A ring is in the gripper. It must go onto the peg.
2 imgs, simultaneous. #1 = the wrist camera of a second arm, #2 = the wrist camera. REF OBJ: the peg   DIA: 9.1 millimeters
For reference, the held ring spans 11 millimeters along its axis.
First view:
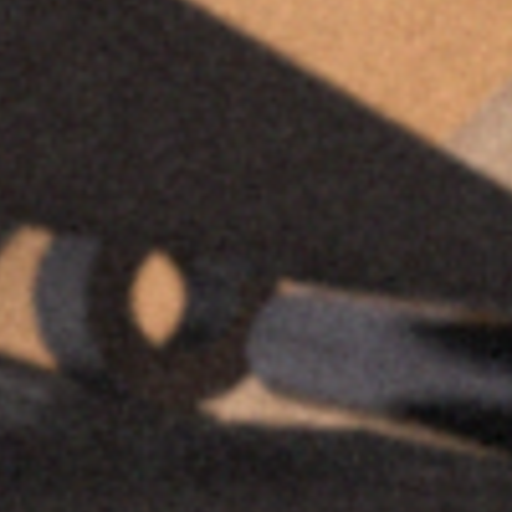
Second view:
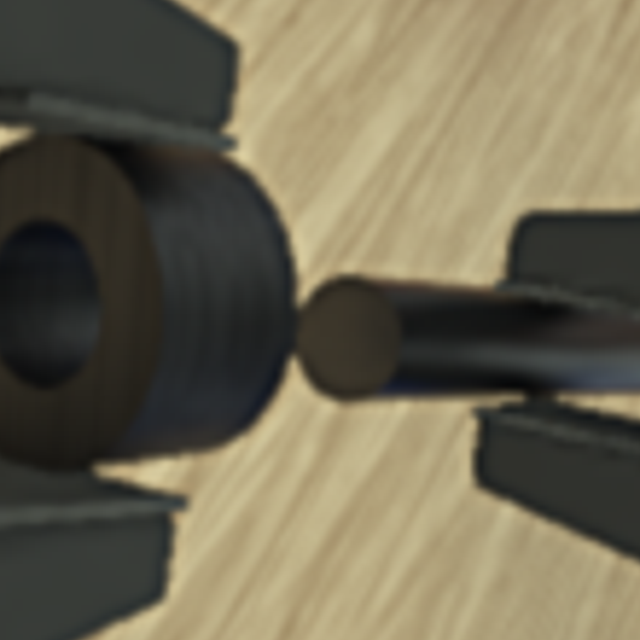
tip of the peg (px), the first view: (300, 346)
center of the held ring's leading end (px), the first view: (187, 298)
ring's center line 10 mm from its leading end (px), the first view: (139, 298)
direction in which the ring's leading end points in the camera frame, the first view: [0.64, 0.01, -0.77]
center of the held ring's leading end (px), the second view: (182, 298)
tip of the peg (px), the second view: (345, 338)
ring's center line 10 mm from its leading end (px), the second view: (60, 302)
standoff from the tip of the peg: 18.6 mm
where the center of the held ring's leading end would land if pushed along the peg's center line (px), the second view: (352, 307)
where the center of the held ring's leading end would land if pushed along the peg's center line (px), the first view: (303, 317)

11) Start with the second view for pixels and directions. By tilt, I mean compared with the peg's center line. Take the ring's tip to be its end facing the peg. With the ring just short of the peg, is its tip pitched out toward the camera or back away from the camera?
Out toward the camera

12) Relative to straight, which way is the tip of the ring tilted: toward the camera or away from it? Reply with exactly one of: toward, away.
toward

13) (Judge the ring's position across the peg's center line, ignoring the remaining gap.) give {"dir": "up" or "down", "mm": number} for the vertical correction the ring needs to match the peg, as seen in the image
{"dir": "down", "mm": 2.2}

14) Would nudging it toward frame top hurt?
Yes
